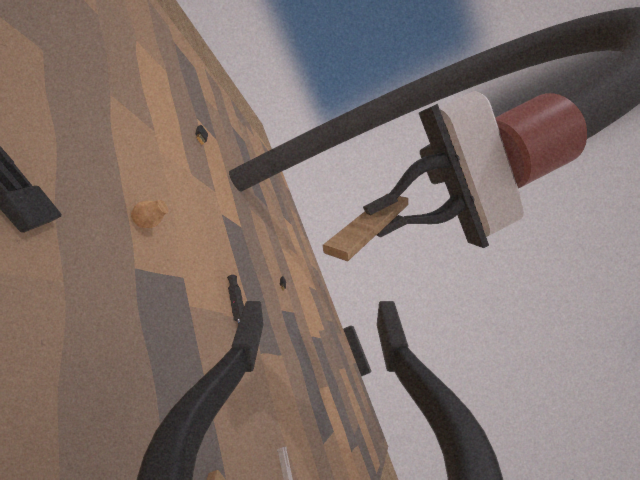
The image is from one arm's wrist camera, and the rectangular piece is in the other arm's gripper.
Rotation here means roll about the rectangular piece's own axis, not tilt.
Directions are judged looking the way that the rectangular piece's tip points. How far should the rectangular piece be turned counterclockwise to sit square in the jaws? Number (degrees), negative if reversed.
-25.9
